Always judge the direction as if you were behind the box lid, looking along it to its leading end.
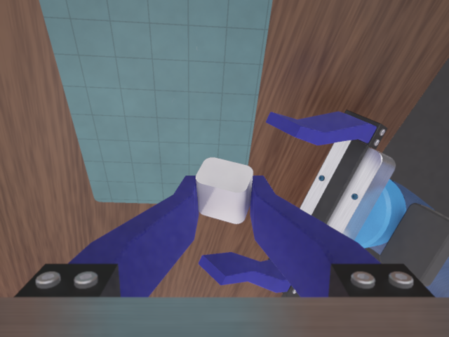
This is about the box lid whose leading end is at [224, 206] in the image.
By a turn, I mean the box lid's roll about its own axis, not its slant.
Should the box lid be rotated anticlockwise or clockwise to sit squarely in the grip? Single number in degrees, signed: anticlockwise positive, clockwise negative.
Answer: 19
